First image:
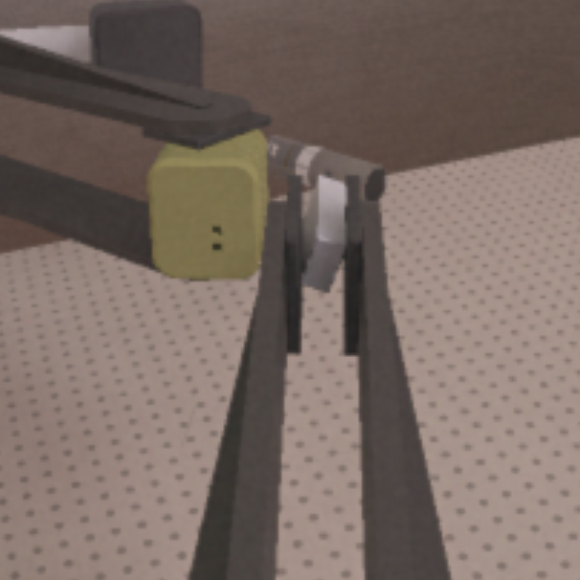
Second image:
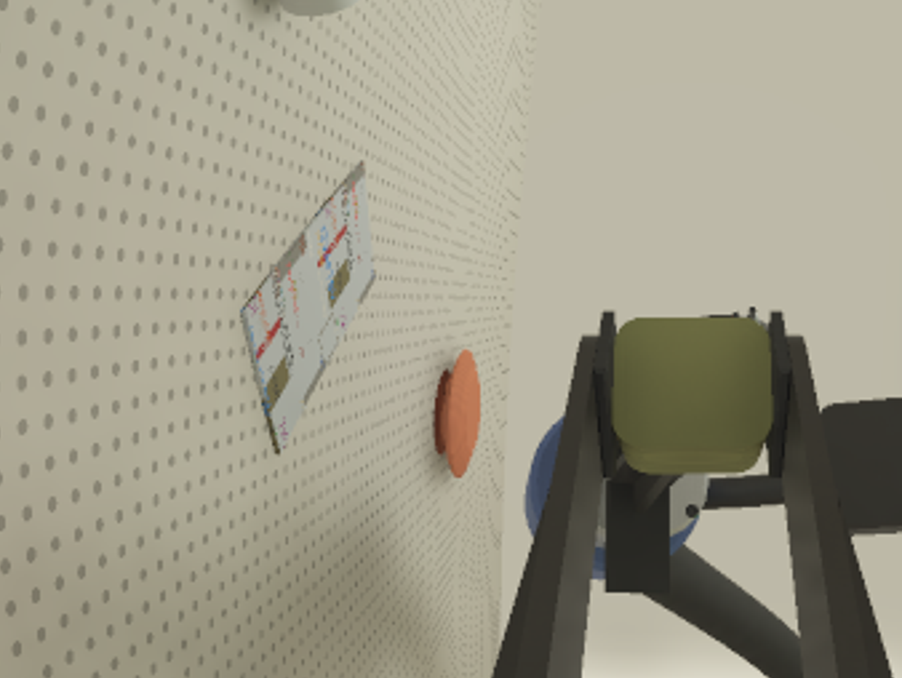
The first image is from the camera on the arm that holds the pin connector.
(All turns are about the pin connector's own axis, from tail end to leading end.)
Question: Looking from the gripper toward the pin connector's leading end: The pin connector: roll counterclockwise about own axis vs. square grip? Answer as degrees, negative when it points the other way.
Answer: -19
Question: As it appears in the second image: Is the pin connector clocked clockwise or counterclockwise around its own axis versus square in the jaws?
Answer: Counterclockwise
